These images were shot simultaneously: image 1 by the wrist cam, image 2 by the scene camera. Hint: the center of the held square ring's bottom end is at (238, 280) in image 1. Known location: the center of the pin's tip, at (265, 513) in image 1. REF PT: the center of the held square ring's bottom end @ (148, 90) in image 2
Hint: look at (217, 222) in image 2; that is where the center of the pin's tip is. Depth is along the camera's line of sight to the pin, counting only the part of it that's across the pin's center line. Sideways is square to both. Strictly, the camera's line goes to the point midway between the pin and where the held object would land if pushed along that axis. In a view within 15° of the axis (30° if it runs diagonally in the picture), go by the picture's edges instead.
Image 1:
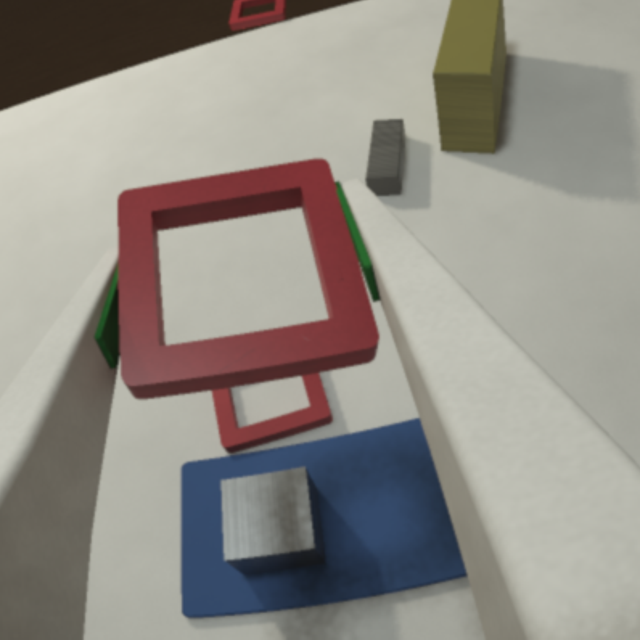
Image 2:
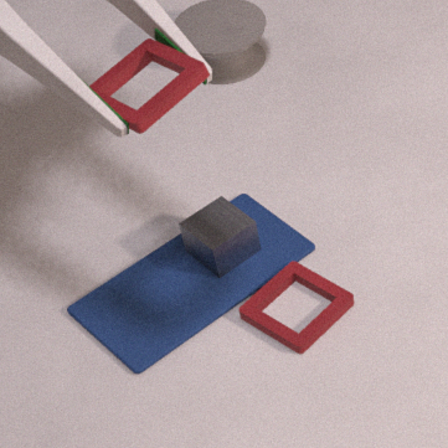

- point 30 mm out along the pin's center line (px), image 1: (234, 475)
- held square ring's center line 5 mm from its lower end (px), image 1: (235, 263)
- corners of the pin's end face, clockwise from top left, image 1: (221, 480), (305, 466), (314, 548), (224, 560)
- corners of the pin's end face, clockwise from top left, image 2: (178, 223), (221, 195), (255, 221), (212, 250)
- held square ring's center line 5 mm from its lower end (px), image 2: (142, 80)
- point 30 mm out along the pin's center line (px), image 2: (205, 173)
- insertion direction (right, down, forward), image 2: [0.00, 0.67, 0.74]
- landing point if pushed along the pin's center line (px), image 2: (192, 252)
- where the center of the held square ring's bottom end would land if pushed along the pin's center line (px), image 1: (331, 480)
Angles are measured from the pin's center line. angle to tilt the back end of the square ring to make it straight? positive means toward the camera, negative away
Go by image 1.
-11°
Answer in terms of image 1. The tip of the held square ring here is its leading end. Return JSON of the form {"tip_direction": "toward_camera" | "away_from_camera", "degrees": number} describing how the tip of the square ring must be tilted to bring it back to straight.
{"tip_direction": "toward_camera", "degrees": 11}
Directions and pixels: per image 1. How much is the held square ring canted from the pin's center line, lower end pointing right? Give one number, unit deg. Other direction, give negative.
-6
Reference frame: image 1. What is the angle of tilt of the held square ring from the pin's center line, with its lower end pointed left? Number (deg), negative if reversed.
+6
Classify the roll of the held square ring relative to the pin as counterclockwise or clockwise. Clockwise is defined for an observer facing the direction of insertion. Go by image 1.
counterclockwise
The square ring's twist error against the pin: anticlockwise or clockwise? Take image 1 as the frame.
The twist error is anticlockwise.
